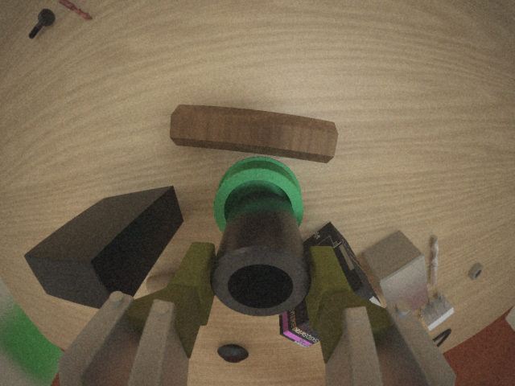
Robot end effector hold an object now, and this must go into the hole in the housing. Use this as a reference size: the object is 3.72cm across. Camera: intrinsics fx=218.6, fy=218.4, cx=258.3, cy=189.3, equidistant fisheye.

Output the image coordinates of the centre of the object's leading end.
[262, 222]

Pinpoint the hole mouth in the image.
[258, 213]

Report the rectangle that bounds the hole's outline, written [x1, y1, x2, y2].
[224, 180, 292, 241]

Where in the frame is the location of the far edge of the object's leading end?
[260, 249]

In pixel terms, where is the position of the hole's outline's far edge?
[256, 241]

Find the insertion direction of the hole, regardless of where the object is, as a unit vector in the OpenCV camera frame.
[0.03, -0.34, 0.94]

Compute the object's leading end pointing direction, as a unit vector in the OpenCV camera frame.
[0.03, -0.35, 0.94]

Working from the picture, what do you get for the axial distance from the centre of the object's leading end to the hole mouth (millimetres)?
0 mm

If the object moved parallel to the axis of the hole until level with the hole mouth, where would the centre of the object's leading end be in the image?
[262, 221]

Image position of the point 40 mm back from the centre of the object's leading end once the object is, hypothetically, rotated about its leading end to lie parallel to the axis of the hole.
[260, 269]

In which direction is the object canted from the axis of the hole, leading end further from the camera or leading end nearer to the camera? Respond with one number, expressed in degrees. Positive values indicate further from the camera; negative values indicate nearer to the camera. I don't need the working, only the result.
-1.0

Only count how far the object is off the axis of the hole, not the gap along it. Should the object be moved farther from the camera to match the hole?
No

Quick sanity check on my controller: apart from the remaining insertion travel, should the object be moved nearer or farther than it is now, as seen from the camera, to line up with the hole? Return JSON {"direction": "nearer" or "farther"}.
{"direction": "nearer"}
